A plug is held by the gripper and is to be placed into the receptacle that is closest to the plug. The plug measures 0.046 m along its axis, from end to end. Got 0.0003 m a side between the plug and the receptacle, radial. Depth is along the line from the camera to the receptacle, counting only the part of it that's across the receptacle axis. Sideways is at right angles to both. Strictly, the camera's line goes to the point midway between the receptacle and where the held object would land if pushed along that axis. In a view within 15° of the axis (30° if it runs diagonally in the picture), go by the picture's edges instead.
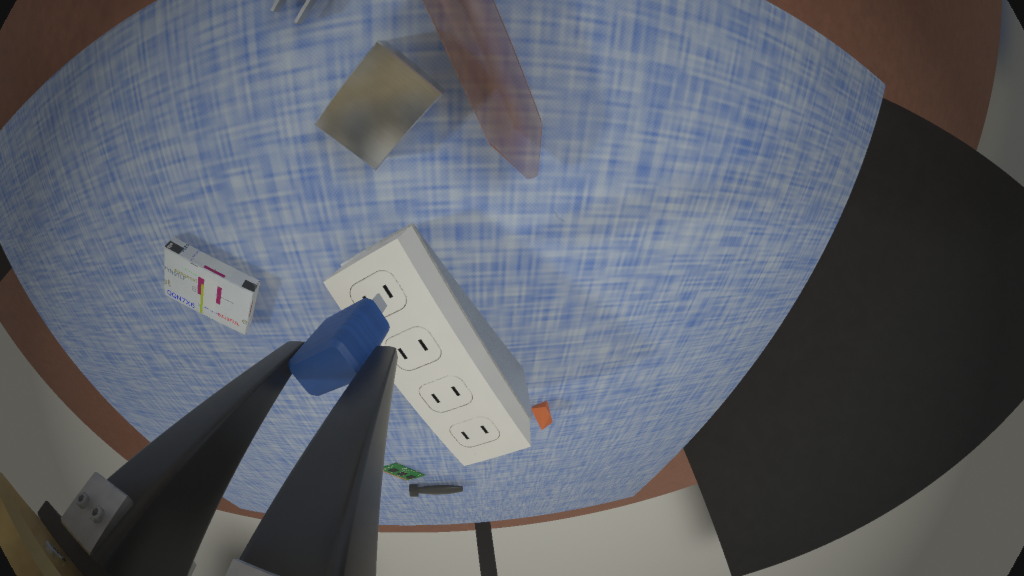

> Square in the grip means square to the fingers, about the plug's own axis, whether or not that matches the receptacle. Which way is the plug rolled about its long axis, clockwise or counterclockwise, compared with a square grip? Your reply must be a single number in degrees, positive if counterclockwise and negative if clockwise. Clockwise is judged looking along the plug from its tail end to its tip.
25.9
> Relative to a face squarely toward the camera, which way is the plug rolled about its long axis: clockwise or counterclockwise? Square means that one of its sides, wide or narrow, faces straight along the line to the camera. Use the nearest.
Clockwise
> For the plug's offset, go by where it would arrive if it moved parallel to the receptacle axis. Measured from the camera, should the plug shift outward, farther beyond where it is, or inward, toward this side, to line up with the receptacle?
Outward
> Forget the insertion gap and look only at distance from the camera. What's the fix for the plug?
Move it away from the camera.
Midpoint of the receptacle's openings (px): (377, 296)
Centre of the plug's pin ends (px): (370, 305)
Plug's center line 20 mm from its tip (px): (352, 330)
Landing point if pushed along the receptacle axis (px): (386, 286)
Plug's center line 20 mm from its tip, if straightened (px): (351, 329)
